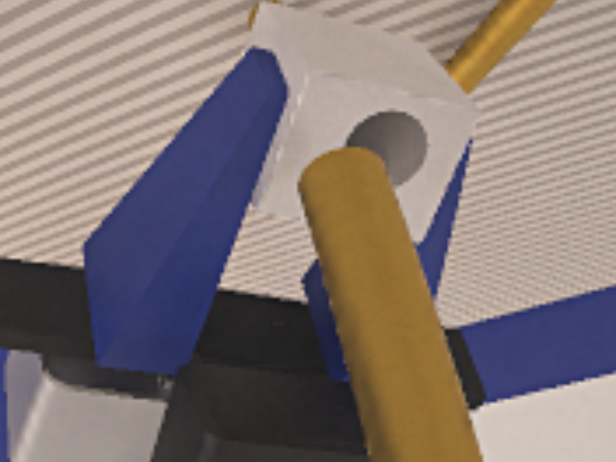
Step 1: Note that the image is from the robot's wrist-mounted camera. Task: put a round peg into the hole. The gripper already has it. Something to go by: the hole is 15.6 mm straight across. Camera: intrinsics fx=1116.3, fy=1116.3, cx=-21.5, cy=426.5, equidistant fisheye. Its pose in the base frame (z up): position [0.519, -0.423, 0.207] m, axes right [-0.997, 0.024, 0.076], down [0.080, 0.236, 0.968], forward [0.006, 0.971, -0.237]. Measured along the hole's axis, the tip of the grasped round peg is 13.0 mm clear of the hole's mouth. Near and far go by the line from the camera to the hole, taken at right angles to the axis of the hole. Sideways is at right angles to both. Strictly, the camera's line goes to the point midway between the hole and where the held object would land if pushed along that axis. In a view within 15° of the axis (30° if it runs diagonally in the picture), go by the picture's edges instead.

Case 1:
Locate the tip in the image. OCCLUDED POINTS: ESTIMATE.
(340, 174)
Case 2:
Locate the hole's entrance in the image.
(385, 151)
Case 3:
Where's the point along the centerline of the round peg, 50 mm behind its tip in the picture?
(421, 444)
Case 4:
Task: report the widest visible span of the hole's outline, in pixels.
90 px
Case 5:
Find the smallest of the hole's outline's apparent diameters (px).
75 px
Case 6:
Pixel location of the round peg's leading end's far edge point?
(354, 194)
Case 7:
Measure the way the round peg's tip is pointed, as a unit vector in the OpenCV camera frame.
[-0.02, -0.83, 0.56]
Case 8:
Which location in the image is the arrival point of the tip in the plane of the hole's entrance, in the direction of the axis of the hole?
(315, 134)
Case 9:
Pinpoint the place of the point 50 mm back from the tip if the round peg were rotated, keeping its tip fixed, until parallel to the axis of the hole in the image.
(460, 383)
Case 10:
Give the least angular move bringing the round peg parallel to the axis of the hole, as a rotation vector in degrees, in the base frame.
[13, -2, -1]
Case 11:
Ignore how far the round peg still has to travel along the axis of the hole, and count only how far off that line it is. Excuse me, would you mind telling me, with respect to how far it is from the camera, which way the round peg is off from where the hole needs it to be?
Too near the camera
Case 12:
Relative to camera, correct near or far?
Far
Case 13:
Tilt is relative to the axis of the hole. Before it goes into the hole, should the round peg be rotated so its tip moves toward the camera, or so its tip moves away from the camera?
It should be rotated so its tip moves away from the camera.
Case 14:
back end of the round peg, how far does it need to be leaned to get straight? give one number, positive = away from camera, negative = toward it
-9°
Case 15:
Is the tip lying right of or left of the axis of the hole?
Left
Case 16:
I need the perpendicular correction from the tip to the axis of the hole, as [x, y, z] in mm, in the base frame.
[-13.0, 3.0, 2.0]
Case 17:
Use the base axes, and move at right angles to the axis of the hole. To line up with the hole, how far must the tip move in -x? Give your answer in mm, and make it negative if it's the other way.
13.0
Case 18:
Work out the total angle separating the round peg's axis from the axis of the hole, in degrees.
13°
